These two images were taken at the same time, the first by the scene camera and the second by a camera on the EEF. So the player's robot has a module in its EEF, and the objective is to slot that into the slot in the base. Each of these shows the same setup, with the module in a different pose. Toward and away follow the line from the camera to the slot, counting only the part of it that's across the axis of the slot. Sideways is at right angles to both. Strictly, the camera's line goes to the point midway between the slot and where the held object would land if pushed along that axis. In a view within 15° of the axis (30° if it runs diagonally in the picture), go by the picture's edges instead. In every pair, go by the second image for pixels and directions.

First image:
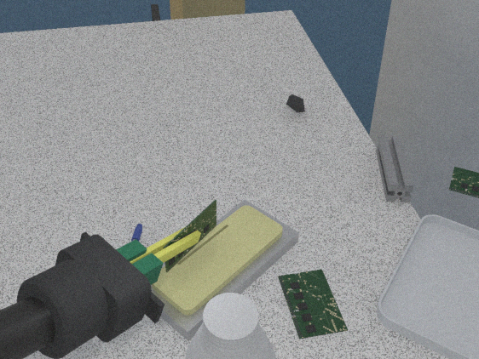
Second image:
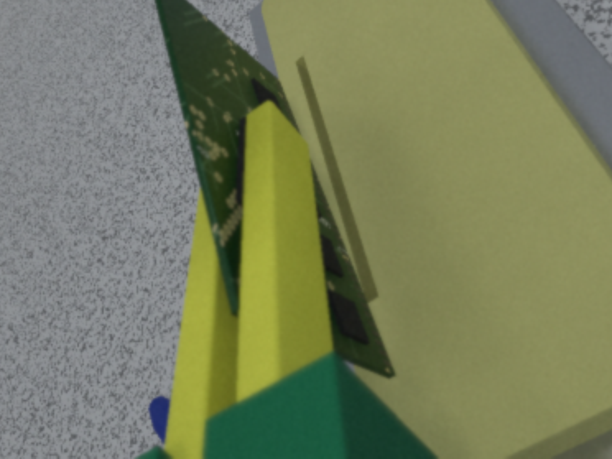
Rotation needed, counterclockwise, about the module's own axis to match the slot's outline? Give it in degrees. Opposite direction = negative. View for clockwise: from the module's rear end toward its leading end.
-2

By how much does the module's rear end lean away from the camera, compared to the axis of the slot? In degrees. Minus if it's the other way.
-12

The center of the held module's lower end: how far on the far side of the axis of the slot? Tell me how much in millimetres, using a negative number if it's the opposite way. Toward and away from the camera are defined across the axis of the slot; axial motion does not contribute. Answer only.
-16.2

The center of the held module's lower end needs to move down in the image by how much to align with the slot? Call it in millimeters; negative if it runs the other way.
-10.1
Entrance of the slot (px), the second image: (329, 158)

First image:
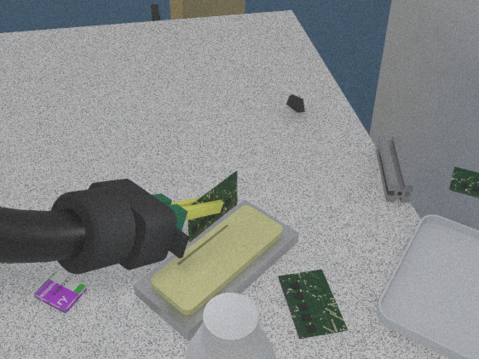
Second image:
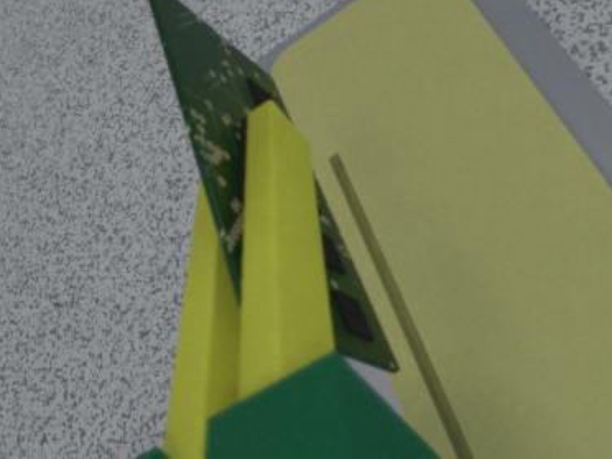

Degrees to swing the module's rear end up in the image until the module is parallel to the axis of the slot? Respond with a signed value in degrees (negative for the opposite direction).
0

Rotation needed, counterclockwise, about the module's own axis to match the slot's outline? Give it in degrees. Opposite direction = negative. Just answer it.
-1

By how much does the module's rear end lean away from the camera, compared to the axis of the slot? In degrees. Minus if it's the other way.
0

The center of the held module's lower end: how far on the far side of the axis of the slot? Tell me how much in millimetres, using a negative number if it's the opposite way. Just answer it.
+14.6

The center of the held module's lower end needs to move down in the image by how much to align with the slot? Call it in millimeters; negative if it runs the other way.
+9.6
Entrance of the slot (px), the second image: (392, 291)

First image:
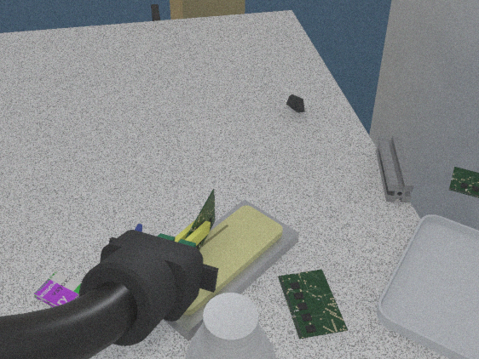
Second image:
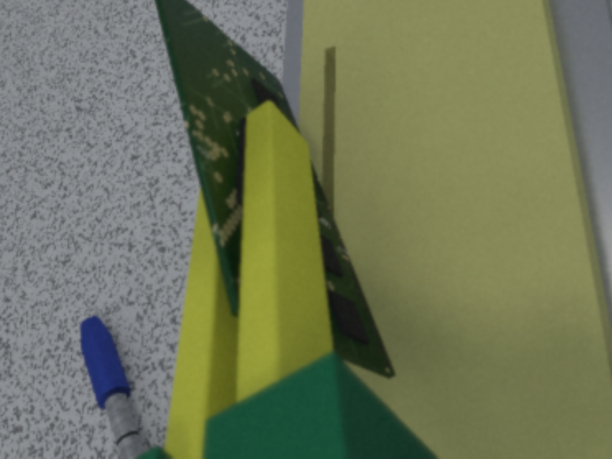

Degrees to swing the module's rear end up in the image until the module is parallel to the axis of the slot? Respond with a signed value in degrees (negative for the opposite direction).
0

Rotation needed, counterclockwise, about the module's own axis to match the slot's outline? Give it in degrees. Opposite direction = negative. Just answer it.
-23

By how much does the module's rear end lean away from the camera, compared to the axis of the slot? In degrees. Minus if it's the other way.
0

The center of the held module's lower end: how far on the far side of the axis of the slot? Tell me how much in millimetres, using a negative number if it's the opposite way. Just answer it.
-2.2

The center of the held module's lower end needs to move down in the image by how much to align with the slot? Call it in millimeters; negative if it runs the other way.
-2.4
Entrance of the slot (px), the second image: (327, 193)
